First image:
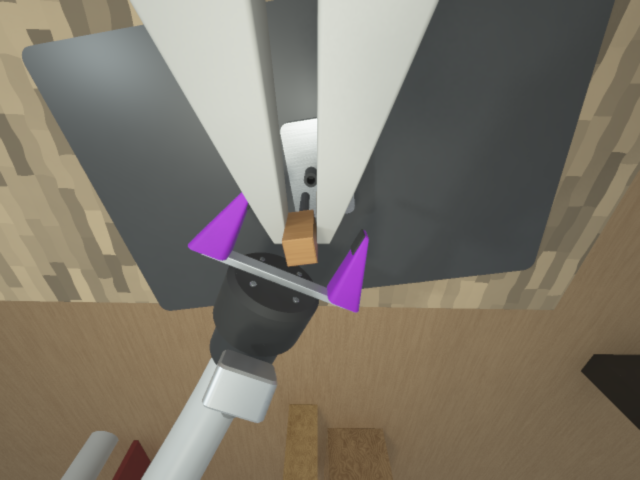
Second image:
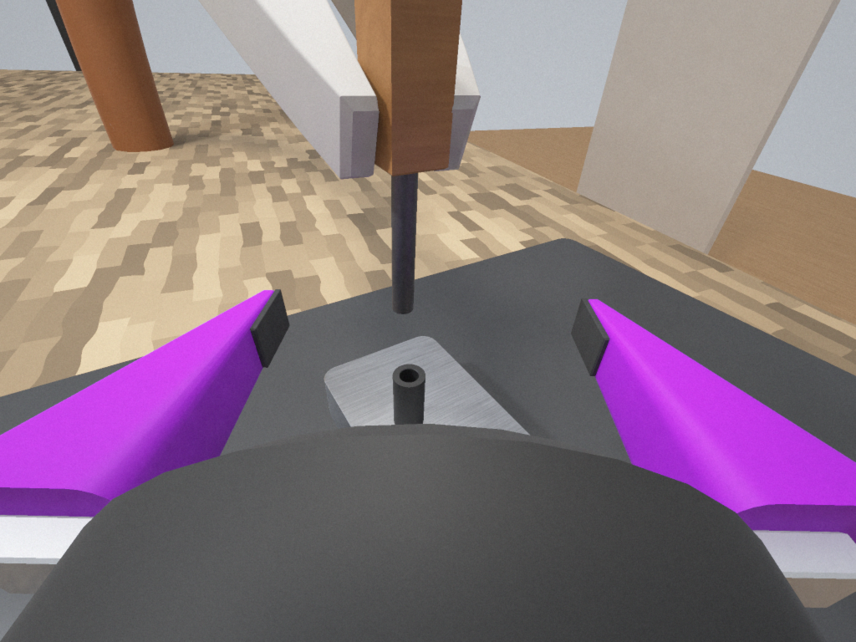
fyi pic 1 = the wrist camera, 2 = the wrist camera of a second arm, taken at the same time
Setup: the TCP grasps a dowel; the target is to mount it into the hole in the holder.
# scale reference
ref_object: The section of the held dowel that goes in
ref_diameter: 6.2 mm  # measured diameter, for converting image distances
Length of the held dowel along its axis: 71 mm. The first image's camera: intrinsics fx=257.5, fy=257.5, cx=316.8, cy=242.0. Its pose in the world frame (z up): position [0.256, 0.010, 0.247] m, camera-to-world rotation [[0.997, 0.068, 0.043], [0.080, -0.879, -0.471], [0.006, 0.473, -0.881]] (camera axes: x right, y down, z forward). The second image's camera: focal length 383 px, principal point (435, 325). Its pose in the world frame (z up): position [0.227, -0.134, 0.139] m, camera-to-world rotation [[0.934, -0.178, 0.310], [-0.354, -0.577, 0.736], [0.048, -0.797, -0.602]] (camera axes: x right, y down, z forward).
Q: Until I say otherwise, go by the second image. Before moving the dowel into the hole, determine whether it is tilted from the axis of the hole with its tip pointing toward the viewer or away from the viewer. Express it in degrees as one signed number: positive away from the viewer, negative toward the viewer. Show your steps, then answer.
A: If it were straight, the dowel would be seen about 55° from end-on
It's seen about 53° from end-on
Its tail end leans 55 - 53 = 2° toward the viewer, so its tip points away from the viewer
So: 2
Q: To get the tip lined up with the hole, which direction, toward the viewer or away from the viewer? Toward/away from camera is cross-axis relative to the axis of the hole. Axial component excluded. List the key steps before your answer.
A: The second image: tip at (402, 308), hole at (409, 375)
The first image: tip at (305, 195), hole at (310, 180)
Let g be the gap along the axis, d the offset away from the second image's camera, and s the offset to the right in the second image
s ≈ -2.0 mm
In the second image it looks 19.1 mm out along the axis: 0.71 g + 0.7 d + 0.01 s = 19.1
In the first image it looks 10.6 mm out along the axis: 0.25 g - 0.92 d + 0.3 s = 10.6
Solving: g = 30.7 mm, d = -3.8 mm
So: away
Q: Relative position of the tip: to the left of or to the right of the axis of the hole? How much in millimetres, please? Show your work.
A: Tip at (402, 308), hole at (409, 375)
Gap along the axis ≈ 30.5 mm
Pushed straight in, it lands at (403, 383)
Its miss has a component of 6.0 px to the left
Scale that way ≈ 2.94 px/mm
Offset = 6.0 / 2.94 = 2.0 mm
So: 2.0 mm left
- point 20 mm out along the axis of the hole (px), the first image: (310, 187)
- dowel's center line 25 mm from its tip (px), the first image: (304, 210)
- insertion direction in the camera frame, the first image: [-0.01, -0.47, 0.88]
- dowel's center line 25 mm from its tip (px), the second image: (403, 228)
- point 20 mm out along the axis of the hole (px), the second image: (409, 329)
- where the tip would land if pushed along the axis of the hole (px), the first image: (306, 183)
